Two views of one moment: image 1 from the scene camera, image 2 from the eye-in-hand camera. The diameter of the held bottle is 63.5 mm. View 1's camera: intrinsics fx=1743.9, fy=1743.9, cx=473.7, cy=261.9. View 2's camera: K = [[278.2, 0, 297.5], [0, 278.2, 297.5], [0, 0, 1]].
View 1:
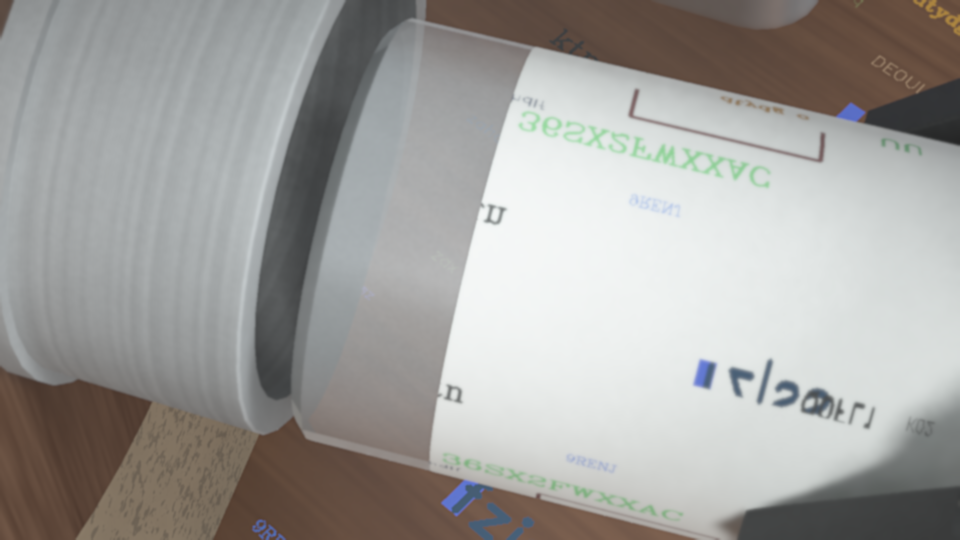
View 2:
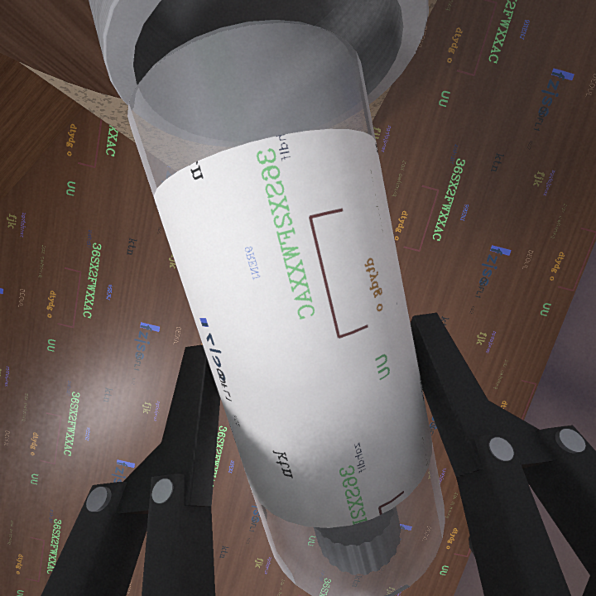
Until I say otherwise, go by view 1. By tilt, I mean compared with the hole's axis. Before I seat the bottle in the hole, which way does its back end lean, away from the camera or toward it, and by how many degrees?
Away from the camera, by 4 degrees.

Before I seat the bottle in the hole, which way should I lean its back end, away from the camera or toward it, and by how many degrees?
Toward the camera, by 4 degrees.
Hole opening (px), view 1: [342, 177]
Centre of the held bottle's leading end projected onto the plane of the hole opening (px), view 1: [323, 219]
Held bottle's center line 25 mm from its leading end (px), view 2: [271, 196]
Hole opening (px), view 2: [272, 85]
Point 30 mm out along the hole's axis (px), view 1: [533, 230]

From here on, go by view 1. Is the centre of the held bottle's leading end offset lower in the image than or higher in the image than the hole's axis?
Lower

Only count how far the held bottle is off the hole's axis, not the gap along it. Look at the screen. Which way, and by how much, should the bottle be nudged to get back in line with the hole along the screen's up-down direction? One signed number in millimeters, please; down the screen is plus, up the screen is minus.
-6.7 mm
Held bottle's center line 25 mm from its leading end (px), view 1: [515, 267]
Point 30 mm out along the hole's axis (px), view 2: [292, 194]
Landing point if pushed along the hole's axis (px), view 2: [245, 92]
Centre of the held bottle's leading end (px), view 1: [351, 227]

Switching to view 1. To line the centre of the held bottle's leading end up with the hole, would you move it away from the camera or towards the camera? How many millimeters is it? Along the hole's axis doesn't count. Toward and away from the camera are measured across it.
4.0 mm away
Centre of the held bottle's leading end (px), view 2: [248, 108]
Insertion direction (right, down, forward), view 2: [-0.18, -0.97, -0.14]

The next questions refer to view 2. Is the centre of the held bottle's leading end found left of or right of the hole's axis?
Left

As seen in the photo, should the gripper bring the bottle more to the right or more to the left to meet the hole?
It should bring it more to the right.

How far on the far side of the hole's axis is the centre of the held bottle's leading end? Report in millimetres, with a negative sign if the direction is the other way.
0.7
